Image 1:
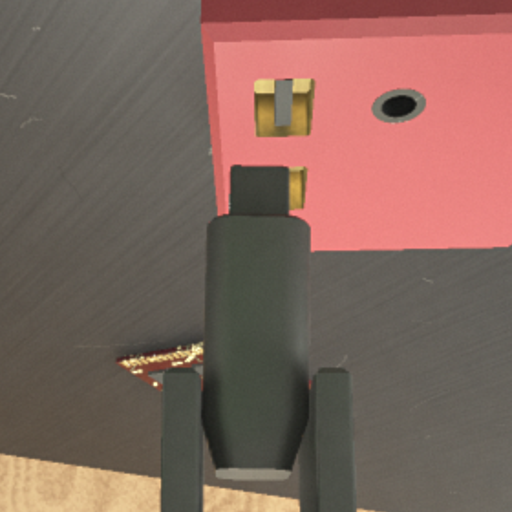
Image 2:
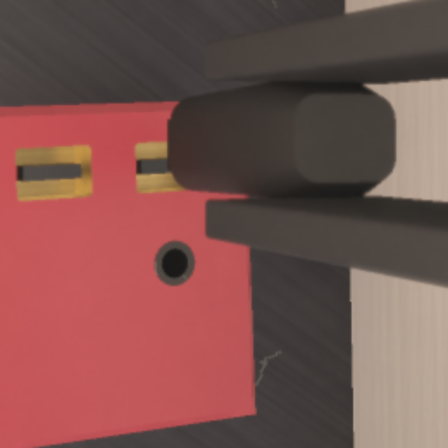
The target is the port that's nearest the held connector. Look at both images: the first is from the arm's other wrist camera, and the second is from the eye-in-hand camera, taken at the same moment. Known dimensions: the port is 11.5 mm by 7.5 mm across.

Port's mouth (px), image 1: x=283, y=109
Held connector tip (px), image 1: x=258, y=185
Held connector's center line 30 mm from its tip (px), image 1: x=253, y=422
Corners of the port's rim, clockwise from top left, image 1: x=254, y=79, x=315, y=78, x=310, y=136, x=254, y=137
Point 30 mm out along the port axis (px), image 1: x=288, y=328
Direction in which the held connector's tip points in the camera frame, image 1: [0.02, -0.99, 0.13]
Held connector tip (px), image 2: x=204, y=144
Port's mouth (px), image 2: x=171, y=166
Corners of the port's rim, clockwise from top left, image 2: x=135, y=143, x=204, y=139, x=206, y=189, x=137, y=193
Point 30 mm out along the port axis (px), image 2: x=288, y=173
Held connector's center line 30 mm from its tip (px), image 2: x=313, y=139
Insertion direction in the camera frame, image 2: [-0.30, 0.00, 0.95]
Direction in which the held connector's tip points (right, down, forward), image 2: [-0.19, 0.03, 0.98]
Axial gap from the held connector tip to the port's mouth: 10.7 mm
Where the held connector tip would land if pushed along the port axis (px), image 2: x=169, y=144
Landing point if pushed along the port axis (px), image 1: x=257, y=111

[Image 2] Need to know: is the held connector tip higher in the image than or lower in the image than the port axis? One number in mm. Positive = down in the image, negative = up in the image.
-3.3

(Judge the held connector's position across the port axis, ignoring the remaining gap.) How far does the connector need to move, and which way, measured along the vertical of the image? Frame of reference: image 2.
3.3 mm toward the bottom

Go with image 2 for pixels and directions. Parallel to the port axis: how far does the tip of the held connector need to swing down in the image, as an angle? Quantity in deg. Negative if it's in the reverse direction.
-1

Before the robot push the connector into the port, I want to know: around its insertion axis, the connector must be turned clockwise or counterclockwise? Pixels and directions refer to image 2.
Counterclockwise

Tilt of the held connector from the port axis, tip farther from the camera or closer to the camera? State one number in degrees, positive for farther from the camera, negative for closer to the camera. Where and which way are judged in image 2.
7

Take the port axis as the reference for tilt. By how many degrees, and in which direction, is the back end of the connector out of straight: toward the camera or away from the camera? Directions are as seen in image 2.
7°, toward the camera

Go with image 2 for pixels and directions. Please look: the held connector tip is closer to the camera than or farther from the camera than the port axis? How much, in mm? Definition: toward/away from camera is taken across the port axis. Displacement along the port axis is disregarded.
Closer, 0.5 mm

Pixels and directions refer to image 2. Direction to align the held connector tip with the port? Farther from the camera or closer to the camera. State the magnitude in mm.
Farther, 0.5 mm
